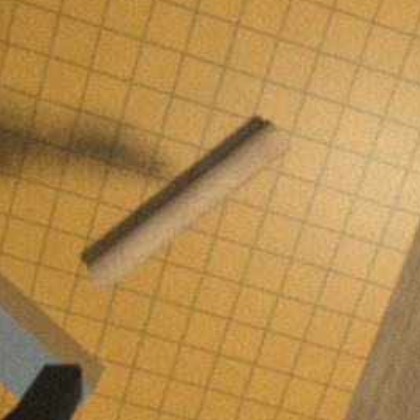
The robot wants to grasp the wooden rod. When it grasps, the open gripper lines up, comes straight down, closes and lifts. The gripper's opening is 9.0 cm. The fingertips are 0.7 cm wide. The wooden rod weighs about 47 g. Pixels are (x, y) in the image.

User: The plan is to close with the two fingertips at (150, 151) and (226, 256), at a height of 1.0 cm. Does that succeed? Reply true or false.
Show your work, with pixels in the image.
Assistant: Way in: clear.
The fingers overlap it by 1.5 cm from their tips.
Width at the pads: 2.4 cm
Once gripped, the pads press on it head-on.
Weight: about 47 g
Center of mass: (187, 205), 0.1 cm horizontally from the middle of where it's gripped
The pads can hold that.
Answer: true
